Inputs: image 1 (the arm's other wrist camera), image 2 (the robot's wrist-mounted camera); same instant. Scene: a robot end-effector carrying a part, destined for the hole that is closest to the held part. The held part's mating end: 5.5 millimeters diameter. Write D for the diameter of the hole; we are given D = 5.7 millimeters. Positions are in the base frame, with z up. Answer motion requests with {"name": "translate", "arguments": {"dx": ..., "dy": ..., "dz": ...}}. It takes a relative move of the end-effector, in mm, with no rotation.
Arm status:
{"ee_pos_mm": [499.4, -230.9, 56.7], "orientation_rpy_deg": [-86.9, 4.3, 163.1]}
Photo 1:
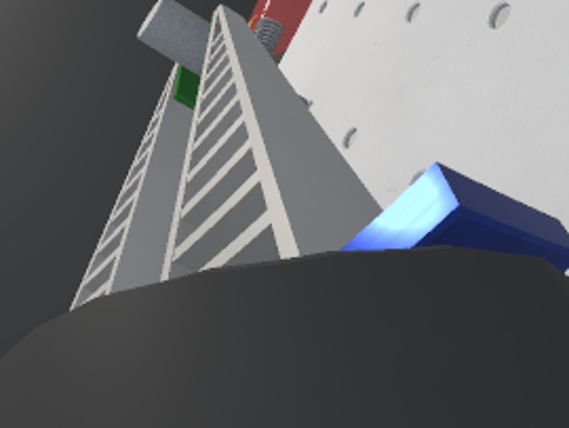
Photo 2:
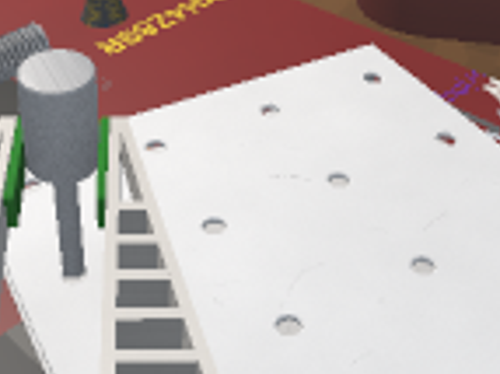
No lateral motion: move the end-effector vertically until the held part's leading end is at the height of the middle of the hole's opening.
{"name": "translate", "arguments": {"dx": 0.0, "dy": 0.0, "dz": -2.0}}
